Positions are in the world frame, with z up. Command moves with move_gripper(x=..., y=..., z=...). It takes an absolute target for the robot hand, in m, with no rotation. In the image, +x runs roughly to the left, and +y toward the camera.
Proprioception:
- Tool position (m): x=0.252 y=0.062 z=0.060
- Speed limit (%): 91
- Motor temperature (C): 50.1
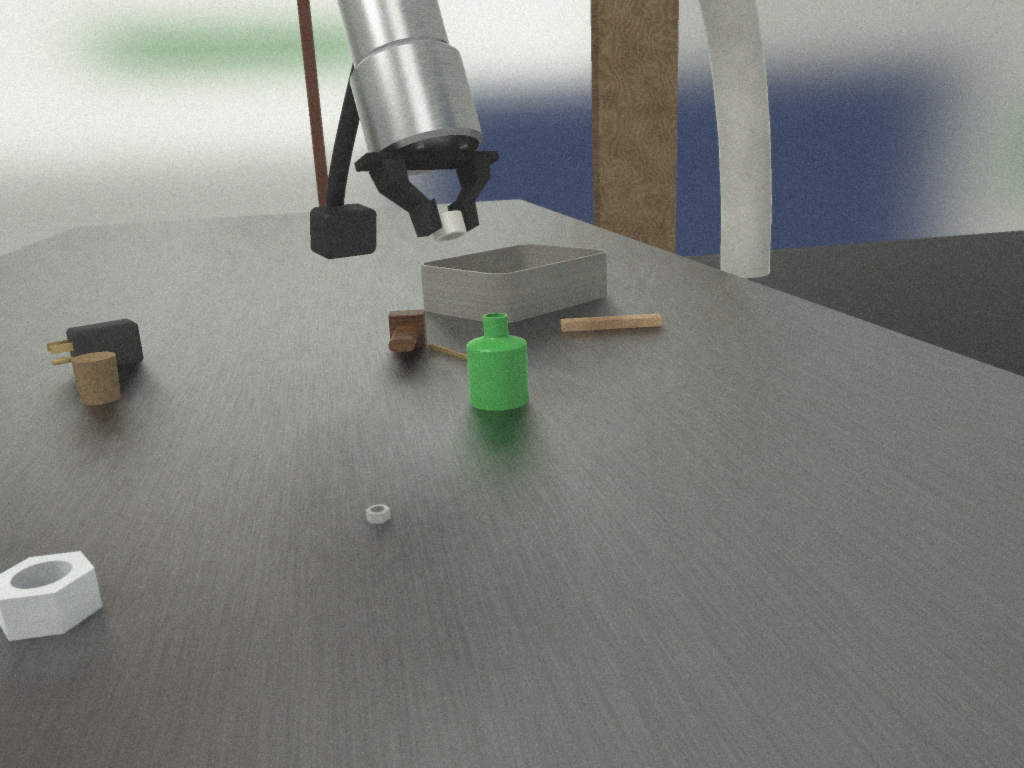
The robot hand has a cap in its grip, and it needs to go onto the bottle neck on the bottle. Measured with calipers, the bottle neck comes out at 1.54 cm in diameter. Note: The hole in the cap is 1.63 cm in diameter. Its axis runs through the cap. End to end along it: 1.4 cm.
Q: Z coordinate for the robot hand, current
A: 0.060

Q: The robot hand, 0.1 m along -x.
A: move_gripper(x=0.152, y=0.062, z=0.060)
